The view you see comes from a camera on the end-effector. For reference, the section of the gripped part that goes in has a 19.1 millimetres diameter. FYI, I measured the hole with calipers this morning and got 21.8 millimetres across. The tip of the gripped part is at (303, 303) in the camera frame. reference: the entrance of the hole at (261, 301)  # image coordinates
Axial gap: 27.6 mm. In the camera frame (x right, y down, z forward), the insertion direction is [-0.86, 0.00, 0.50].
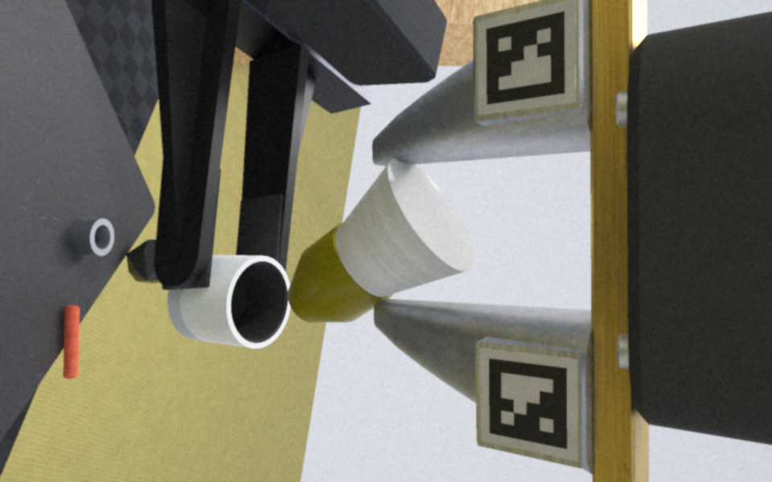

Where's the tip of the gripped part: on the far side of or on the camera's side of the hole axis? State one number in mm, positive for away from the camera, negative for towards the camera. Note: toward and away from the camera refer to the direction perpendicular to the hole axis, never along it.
-16.0

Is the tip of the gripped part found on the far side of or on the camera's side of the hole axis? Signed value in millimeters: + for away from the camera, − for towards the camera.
-16.0

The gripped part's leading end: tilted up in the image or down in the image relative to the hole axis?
down

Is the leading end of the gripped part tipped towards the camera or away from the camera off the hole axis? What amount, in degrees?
away, 5°

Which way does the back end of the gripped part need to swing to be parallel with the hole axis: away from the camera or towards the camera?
away
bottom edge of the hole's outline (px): (257, 341)
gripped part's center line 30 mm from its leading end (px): (402, 234)
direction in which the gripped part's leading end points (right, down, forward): [-0.73, 0.52, 0.43]
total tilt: 31°
